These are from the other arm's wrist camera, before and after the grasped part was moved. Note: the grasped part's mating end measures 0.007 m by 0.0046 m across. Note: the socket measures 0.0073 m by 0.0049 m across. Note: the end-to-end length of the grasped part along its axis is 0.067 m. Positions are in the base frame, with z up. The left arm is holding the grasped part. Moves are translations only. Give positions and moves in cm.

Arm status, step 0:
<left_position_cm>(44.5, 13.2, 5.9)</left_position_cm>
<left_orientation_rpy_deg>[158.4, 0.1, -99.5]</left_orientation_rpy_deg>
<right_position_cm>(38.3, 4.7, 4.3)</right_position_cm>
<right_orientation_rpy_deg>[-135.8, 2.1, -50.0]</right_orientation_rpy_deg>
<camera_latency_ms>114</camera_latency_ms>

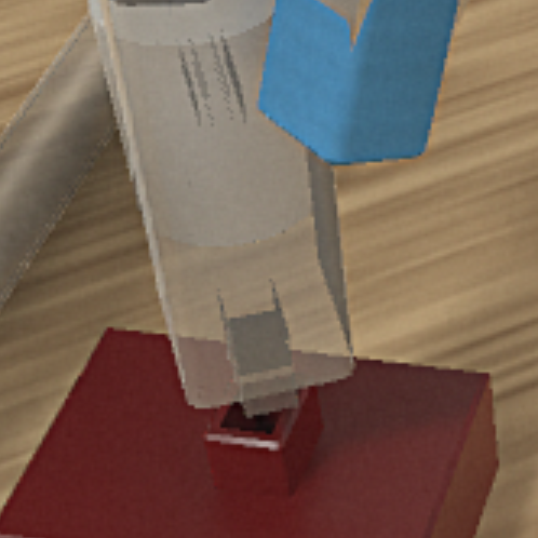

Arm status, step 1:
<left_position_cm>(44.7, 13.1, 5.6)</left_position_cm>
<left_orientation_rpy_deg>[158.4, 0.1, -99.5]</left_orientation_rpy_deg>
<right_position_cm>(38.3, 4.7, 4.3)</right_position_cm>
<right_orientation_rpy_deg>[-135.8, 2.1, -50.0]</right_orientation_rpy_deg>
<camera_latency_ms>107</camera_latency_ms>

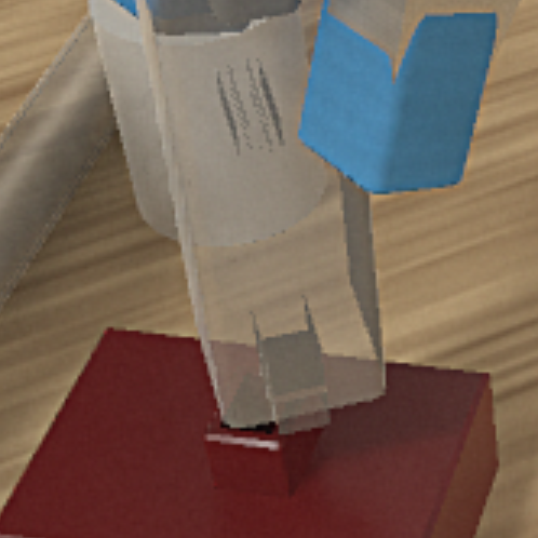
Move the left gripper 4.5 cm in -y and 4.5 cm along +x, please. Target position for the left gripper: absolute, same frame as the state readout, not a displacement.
(49.2, 8.6, 5.6)
